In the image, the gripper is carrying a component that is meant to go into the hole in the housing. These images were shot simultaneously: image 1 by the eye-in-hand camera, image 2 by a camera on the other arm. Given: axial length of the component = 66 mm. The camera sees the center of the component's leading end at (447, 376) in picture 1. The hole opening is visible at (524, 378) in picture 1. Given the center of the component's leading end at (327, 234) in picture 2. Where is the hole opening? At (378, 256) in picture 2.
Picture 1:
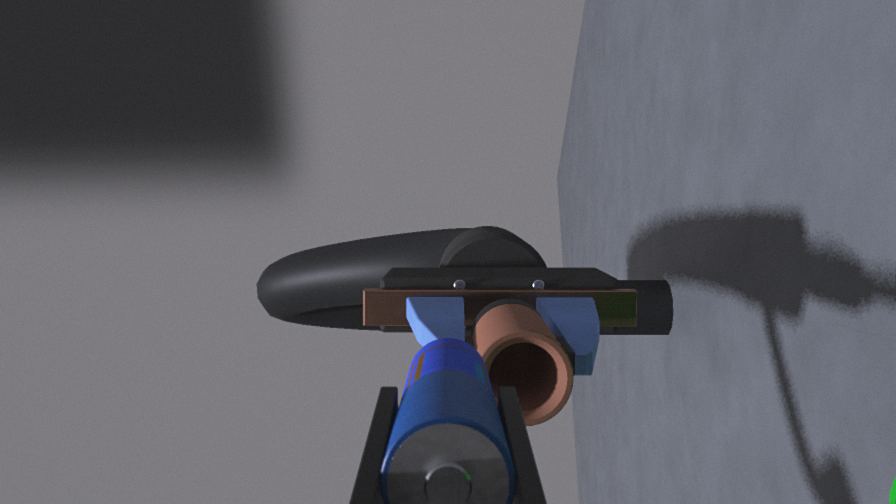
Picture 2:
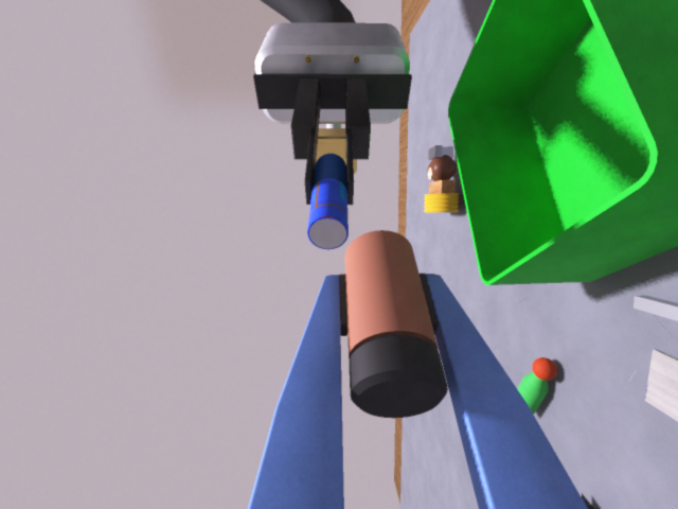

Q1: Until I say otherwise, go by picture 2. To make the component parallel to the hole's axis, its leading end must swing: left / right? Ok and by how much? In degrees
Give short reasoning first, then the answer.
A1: Leading end at (327, 234)
50 mm back along its center line: (330, 180)
If it were straight, that would be at (328, 176)
The difference has a component of 1.1 px right
At about 1.81 px/mm, that's 1.1 / 1.81 = 0.6 mm
Its tail end leans asin(0.6 / 50) = 1° that way, so its leading end points left
Answer: 1 deg right
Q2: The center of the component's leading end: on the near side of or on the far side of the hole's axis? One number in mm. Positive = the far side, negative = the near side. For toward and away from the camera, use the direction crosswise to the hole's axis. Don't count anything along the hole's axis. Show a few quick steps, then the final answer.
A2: Picture 2: leading end at (327, 234), hole at (378, 256)
Picture 1: leading end at (447, 376), hole at (524, 378)
Let g be the gap along the axis, d the offset away from picture 2's camera, and s the offset to the right in picture 2
s ≈ -20.4 mm
In picture 2 it looks 12.8 mm out along the axis: 0.69 g - 0.72 d - 0.08 s = 12.8
In picture 1 it looks -6.2 mm out along the axis: 0.29 g - 0.87 d + 0.39 s = -6.2
Solving: g = 21.6 mm, d = 5.2 mm
Answer: 5.2
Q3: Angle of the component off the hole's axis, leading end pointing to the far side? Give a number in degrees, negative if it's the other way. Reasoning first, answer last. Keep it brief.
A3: Leading end at (327, 234)
50 mm back along its center line: (330, 180)
If it were straight, that would be at (328, 176)
The difference has a component of 4.1 px to the far side
At about 1.61 px/mm, that's 4.1 / 1.61 = 2.5 mm
Its tail end leans asin(2.5 / 50) = 3° that way, so its leading end points to the near side
Answer: -3
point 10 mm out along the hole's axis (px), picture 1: (528, 389)
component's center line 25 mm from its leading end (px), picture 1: (447, 405)
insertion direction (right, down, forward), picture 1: [0.02, -0.08, 1.00]
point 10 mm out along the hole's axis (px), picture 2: (376, 239)
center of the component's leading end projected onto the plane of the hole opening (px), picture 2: (327, 268)
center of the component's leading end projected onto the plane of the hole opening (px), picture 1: (449, 354)
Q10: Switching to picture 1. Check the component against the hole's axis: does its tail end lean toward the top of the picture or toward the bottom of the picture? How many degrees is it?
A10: 3 deg up
